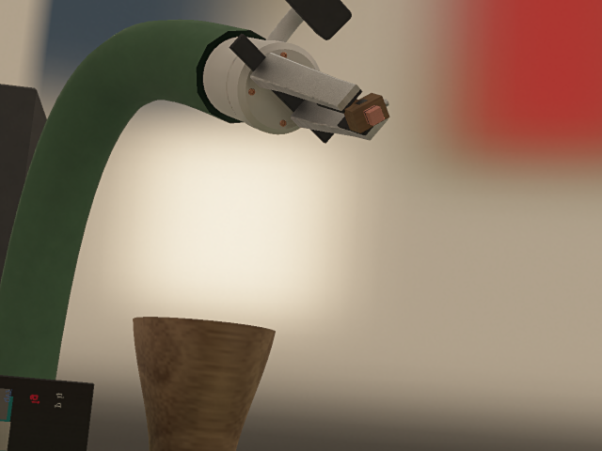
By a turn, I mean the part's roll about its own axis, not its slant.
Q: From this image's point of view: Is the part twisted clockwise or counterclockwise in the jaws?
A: Clockwise
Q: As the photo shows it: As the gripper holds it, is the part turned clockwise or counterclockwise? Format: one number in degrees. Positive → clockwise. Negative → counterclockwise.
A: 22
